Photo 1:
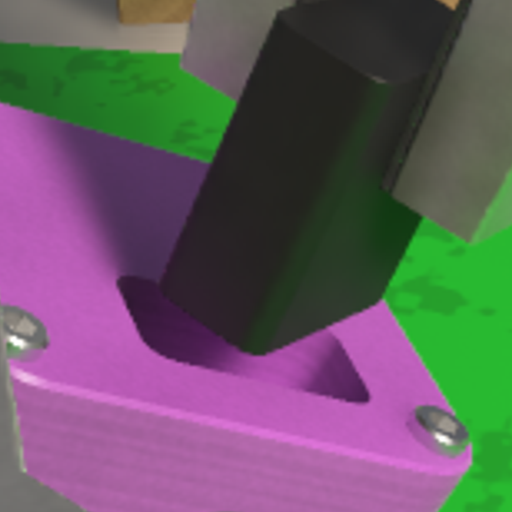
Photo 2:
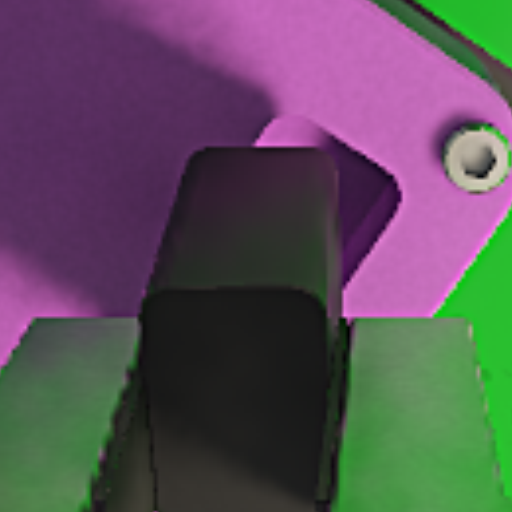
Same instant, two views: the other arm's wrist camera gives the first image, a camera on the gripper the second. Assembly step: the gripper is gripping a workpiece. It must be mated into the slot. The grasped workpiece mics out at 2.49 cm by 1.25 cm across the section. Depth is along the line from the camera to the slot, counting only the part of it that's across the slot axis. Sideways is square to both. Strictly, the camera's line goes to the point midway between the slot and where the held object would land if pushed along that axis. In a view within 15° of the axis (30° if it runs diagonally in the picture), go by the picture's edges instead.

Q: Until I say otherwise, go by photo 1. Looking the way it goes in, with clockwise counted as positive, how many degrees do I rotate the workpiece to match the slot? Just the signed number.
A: +35
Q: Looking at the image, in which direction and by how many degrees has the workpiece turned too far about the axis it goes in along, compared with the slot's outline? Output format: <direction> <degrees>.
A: counterclockwise 35
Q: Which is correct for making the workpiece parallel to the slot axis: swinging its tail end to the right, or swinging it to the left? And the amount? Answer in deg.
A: right, 5°
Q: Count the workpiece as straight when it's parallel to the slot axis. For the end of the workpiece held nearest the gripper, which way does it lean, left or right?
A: left
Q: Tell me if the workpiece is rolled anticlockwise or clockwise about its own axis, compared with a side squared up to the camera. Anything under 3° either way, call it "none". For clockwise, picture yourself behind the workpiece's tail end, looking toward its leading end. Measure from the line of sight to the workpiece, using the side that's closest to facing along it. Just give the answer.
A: clockwise
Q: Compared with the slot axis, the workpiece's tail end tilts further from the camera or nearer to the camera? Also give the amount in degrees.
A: nearer, 3°
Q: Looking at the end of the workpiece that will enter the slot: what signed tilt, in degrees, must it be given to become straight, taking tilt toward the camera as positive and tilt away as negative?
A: 3°
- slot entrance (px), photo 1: [244, 339]
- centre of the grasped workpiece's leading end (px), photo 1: [272, 293]
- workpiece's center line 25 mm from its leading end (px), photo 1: [382, 61]
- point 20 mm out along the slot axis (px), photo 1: [347, 168]
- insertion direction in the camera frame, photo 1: [-0.41, 0.76, 0.50]
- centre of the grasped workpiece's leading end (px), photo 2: [267, 288]
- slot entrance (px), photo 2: [267, 266]
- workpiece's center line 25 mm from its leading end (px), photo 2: [244, 431]
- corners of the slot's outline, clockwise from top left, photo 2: [283, 101], [414, 188], [253, 419], [124, 343]
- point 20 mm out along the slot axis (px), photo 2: [267, 351]
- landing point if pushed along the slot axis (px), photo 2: [267, 267]
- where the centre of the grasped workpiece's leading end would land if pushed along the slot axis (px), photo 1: [244, 339]
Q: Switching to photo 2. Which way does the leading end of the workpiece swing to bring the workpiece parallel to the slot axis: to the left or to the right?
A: left
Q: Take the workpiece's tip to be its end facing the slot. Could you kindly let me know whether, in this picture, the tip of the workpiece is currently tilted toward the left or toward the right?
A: The tip is tilted toward the right.
